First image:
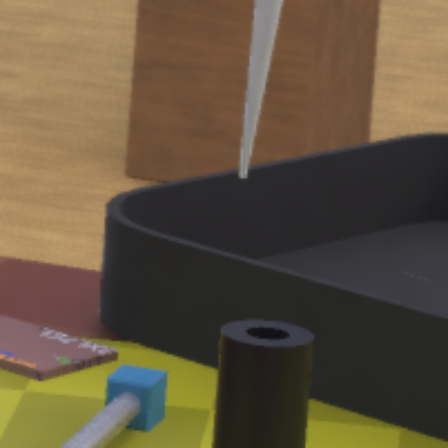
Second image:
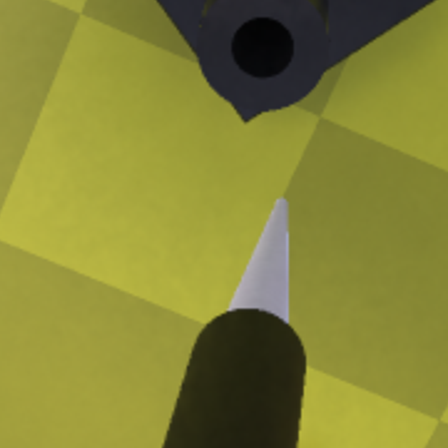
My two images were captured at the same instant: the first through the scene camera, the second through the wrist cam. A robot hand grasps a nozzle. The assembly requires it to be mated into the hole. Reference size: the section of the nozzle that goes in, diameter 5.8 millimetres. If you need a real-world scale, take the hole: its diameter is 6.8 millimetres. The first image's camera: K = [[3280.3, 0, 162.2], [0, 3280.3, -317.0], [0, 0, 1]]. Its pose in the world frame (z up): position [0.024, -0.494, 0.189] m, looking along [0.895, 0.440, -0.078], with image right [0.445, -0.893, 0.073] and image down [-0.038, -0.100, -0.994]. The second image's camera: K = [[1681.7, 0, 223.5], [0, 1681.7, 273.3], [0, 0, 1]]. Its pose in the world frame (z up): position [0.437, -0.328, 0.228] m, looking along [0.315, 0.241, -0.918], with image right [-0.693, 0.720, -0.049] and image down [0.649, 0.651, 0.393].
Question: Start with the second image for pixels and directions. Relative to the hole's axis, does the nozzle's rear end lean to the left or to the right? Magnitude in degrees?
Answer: Left, 2 degrees
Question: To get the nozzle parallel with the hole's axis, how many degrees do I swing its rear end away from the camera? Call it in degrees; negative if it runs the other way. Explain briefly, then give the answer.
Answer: If it were straight, the nozzle would be seen about 21° from end-on
It's seen about 15° from end-on
Its rear end leans 21 - 15 = 6° nearer to the camera, so its tip points further from the camera
Answer: 6
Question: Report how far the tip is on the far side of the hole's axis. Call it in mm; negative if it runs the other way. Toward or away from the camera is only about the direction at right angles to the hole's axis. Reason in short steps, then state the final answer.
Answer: The second image: tip at (281, 204), hole at (262, 47)
The first image: tip at (242, 177), hole at (267, 333)
Let g be the gap along the axis, d the offset away from the second image's camera, and s the offset to the right in the second image
s ≈ 3.1 mm
In the second image it looks 14.8 mm out along the axis: 0.27 g + 0.96 d - 0.03 s = 14.8
In the first image it looks 23.3 mm out along the axis: 0.96 g + 0.26 d - 0.08 s = 23.3
Solving: g = 22.0 mm, d = 9.3 mm
Answer: 9.3
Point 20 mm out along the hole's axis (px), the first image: (277, 204)
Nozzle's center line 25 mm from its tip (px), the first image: (265, 22)
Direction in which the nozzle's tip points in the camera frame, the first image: [-0.14, 0.98, 0.17]
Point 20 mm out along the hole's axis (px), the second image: (257, 103)
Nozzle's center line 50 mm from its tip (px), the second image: (243, 386)
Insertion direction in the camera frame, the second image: [0.05, -0.39, 0.92]
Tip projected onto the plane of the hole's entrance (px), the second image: (285, 132)
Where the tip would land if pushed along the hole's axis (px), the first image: (231, 316)
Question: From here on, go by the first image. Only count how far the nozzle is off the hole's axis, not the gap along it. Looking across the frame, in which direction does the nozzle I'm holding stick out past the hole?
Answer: To the left.
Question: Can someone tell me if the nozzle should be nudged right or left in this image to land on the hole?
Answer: It should be nudged right.
